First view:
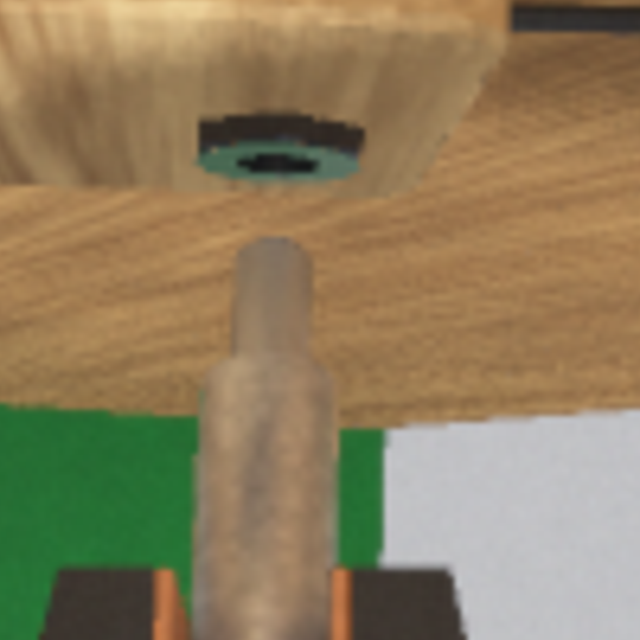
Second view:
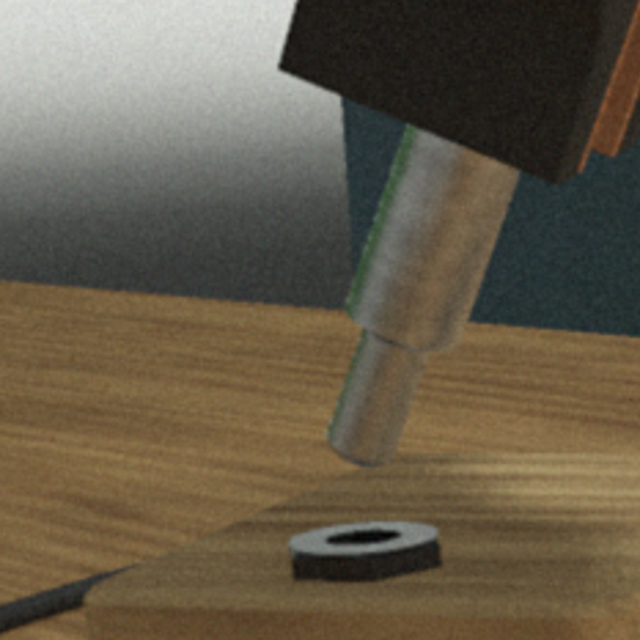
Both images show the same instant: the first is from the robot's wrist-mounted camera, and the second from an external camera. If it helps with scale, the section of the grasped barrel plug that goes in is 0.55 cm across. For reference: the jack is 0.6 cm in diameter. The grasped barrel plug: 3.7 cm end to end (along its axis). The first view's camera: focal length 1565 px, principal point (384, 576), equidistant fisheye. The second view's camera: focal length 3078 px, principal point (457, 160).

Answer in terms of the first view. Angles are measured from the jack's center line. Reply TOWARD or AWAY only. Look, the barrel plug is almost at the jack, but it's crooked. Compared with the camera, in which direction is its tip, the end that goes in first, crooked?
AWAY
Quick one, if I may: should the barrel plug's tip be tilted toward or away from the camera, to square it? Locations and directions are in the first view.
Toward
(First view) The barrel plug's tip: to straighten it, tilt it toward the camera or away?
Toward, by 25°.
